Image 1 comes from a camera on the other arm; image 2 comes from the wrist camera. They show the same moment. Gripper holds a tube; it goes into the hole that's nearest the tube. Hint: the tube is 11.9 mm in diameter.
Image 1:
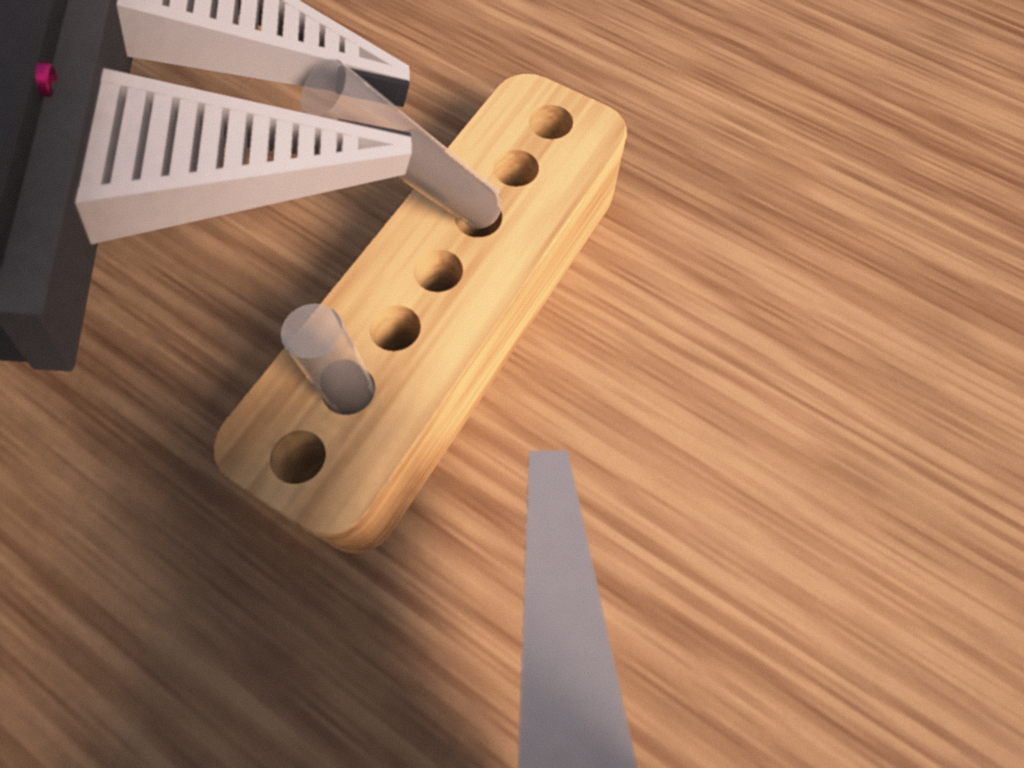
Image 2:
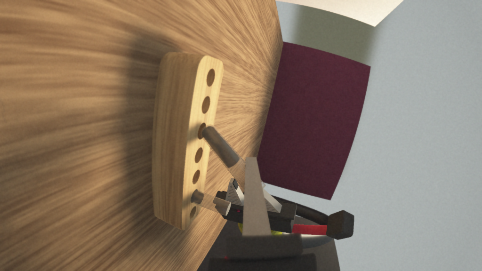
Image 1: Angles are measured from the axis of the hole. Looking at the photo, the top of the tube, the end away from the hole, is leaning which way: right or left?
left
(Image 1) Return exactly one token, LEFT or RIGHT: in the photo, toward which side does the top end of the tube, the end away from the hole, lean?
LEFT
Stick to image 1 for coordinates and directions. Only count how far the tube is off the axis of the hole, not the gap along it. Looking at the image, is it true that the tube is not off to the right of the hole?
No
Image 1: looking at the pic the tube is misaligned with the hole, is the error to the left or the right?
to the right
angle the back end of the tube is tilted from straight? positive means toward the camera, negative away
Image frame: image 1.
+8°
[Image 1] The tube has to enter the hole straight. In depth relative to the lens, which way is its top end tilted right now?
Toward the lens
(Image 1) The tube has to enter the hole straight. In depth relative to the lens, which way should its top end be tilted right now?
Away from the lens
